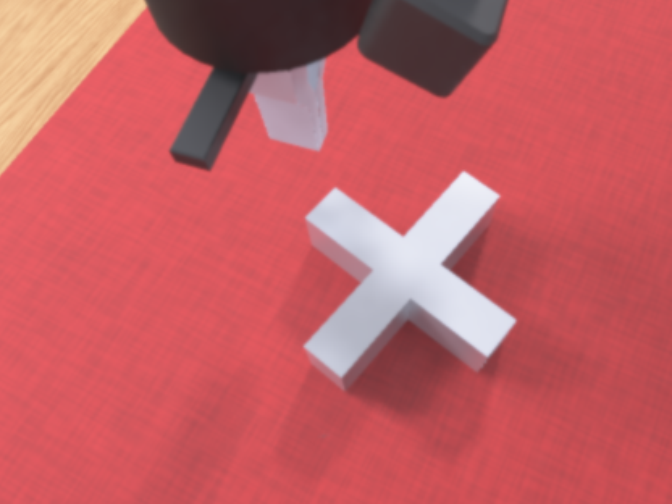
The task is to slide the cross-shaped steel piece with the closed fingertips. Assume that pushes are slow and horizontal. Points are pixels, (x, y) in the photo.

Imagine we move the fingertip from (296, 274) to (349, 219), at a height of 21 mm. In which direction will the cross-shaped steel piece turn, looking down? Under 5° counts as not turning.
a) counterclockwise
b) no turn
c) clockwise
c
